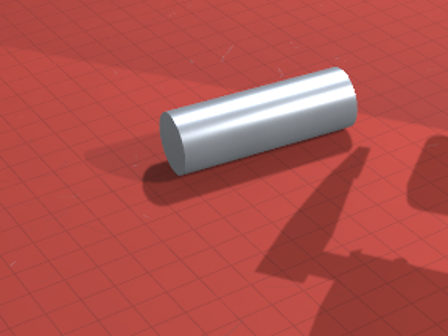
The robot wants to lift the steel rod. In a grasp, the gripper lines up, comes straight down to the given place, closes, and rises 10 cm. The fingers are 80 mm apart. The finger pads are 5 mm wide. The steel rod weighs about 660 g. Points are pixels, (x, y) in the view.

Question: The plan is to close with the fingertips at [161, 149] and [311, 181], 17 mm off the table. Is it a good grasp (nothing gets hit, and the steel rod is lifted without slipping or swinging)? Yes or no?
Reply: No
